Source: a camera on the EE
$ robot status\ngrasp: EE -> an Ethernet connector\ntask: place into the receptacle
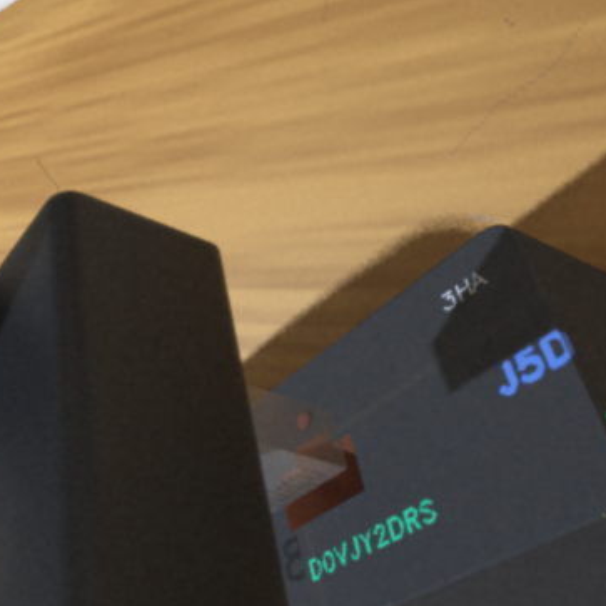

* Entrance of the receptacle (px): [319, 483]
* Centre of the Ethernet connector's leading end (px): [302, 465]
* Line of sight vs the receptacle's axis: 48°
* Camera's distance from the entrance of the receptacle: 11.0 cm
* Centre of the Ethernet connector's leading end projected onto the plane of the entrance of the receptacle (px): [380, 487]
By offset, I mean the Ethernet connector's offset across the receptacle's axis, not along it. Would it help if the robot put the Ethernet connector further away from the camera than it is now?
Yes
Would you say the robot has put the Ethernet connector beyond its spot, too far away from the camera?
No
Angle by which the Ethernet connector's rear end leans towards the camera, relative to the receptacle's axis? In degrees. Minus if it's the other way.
0
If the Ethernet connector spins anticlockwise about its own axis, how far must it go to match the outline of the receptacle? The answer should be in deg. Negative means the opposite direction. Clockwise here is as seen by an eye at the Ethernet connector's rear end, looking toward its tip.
0
